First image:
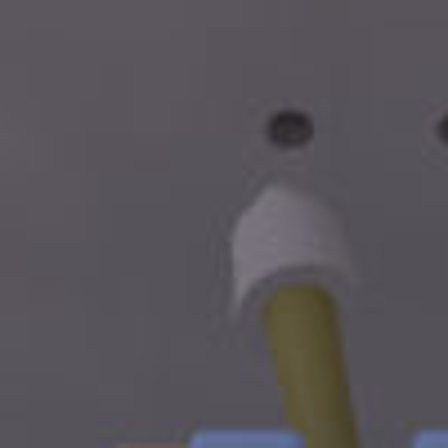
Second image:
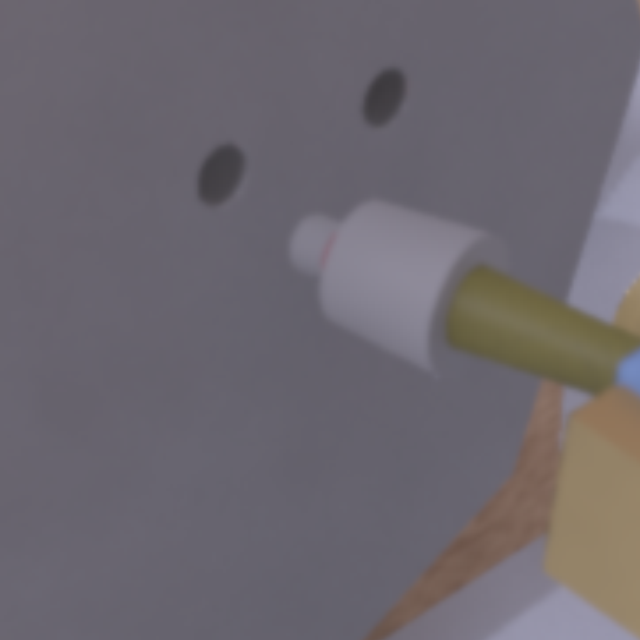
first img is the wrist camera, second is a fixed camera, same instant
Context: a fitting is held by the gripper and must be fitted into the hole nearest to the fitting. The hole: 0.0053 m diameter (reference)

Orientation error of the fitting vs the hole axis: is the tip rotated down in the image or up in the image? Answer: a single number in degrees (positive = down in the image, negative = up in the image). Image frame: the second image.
+5
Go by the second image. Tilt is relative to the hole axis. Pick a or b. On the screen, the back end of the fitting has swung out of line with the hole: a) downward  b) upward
b
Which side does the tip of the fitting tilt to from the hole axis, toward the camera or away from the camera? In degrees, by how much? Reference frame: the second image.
toward, 9°
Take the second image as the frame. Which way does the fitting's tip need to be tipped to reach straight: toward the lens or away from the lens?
Away from the lens, by 9°.
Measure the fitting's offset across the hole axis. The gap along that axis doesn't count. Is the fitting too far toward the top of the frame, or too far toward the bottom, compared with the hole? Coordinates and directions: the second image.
Too far toward the bottom
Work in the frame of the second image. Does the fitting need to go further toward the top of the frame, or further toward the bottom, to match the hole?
Further toward the top
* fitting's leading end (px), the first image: (277, 201)
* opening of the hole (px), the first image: (290, 131)
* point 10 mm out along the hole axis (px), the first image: (286, 191)
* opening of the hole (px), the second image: (223, 176)
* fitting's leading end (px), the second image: (305, 240)
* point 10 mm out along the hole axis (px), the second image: (312, 222)
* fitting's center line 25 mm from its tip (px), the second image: (580, 351)
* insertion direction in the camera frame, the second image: [-0.77, -0.43, 0.48]
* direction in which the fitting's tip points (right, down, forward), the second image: [-0.86, -0.37, 0.34]
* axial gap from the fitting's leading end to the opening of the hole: 10.1 mm
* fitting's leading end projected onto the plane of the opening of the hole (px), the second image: (215, 193)
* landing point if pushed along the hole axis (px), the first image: (282, 141)
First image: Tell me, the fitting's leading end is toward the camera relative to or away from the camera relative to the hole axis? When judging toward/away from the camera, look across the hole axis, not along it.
away
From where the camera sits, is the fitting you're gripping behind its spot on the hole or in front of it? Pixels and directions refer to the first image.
Behind
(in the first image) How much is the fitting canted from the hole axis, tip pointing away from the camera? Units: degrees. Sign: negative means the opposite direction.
-1
